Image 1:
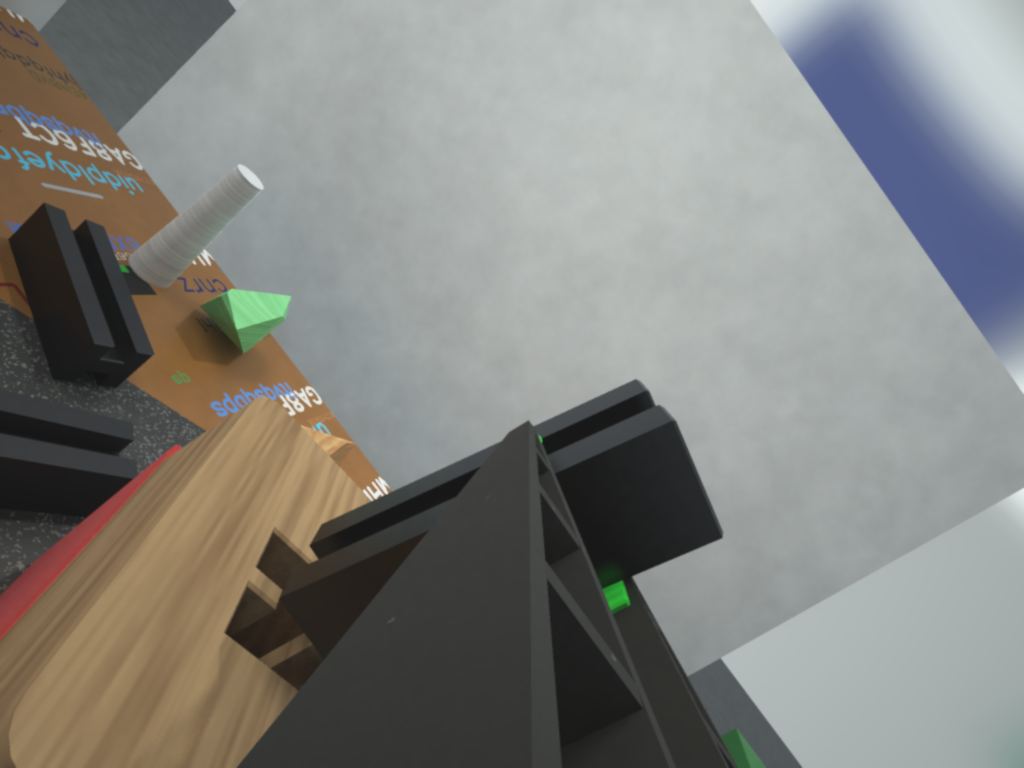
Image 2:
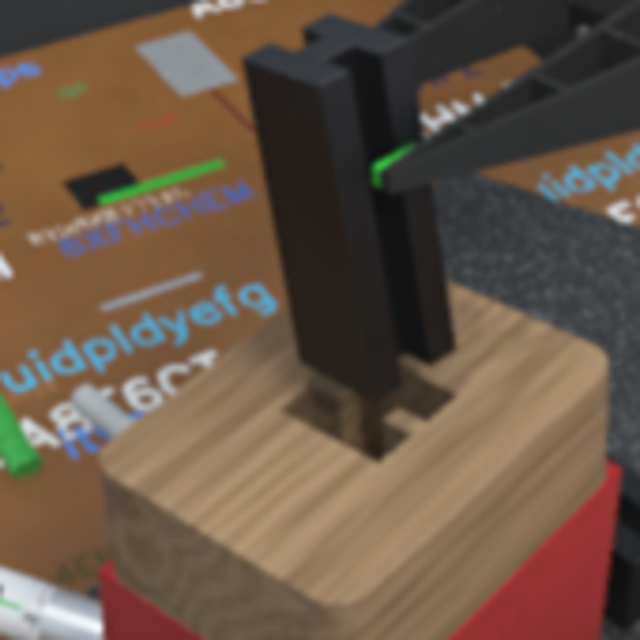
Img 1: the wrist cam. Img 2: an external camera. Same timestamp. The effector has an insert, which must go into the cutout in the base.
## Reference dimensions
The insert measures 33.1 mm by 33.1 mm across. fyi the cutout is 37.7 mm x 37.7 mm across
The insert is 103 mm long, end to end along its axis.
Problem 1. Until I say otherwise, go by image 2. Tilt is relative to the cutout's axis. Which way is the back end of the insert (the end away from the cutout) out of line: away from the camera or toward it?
Away from the camera
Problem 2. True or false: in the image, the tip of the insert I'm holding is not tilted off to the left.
True
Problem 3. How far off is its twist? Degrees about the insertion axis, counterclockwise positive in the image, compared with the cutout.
-8
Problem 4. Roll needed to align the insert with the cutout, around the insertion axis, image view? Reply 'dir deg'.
ccw 8
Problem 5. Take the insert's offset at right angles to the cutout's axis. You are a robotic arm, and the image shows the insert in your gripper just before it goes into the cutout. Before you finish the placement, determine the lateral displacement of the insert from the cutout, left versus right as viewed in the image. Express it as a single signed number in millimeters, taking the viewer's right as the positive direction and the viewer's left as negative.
+3.6 mm
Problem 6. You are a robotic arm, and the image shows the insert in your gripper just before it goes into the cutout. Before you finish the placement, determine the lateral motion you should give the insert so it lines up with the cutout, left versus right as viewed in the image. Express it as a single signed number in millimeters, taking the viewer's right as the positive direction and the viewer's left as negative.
-3.6 mm
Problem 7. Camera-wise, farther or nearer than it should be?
Farther
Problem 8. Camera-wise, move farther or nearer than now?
Nearer
